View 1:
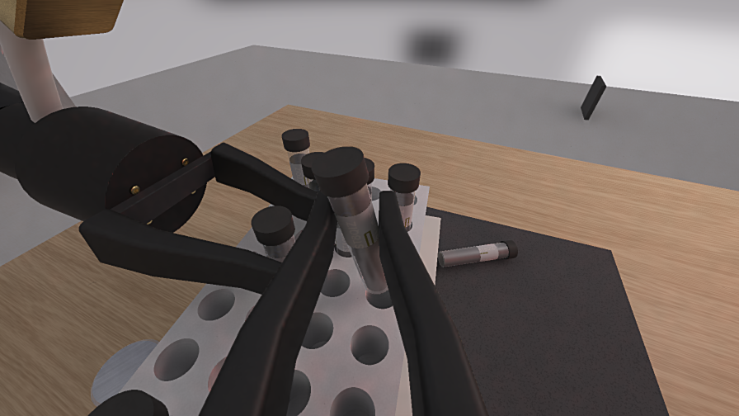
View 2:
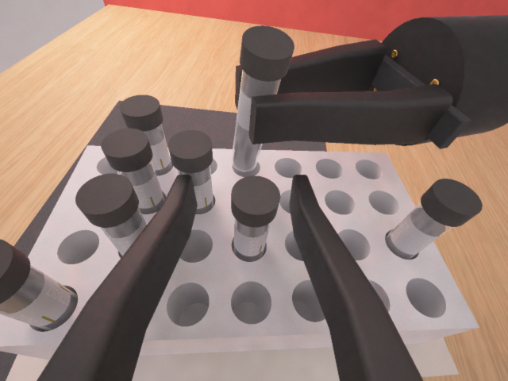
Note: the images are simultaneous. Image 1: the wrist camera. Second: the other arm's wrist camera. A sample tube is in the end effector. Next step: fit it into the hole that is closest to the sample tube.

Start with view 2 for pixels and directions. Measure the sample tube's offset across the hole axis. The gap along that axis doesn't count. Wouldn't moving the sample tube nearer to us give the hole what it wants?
No

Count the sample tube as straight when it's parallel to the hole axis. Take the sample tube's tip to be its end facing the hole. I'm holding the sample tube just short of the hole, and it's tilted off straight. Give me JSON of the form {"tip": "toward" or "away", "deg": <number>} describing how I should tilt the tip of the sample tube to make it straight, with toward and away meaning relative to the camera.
{"tip": "toward", "deg": 11.1}

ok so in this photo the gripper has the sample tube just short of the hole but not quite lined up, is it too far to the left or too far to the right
too far to the left

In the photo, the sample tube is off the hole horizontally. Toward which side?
The left side

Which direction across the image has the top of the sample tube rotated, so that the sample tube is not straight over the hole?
Right
